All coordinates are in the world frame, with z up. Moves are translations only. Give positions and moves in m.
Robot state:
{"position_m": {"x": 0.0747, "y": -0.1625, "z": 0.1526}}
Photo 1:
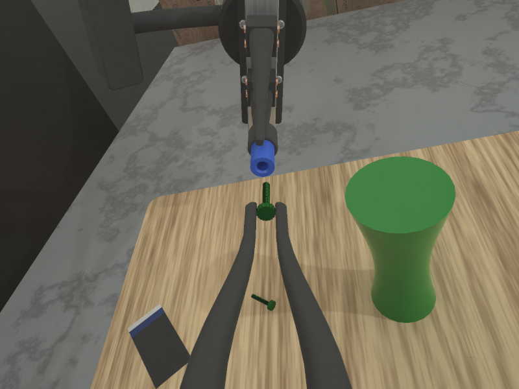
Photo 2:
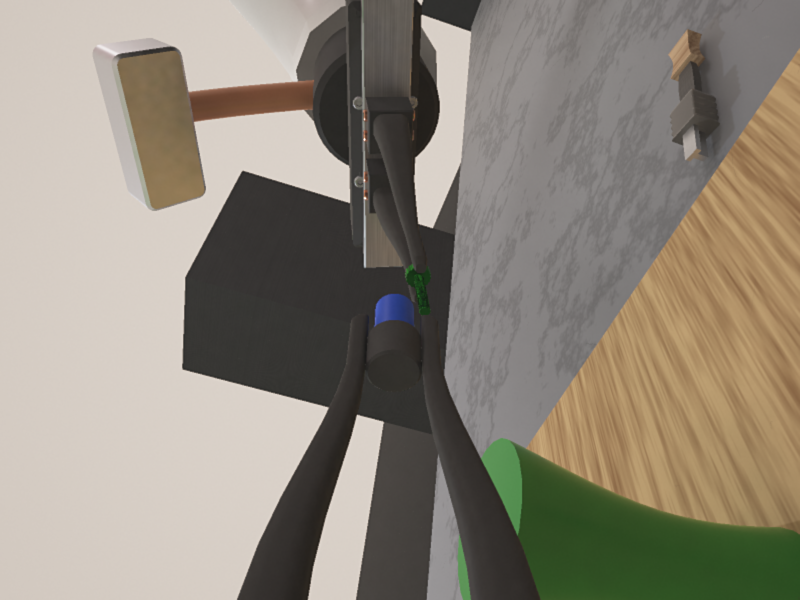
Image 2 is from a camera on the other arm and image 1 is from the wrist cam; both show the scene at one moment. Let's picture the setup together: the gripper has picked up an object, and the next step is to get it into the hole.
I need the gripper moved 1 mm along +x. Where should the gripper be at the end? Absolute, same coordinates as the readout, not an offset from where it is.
{"x": 0.0757, "y": -0.1625, "z": 0.1526}
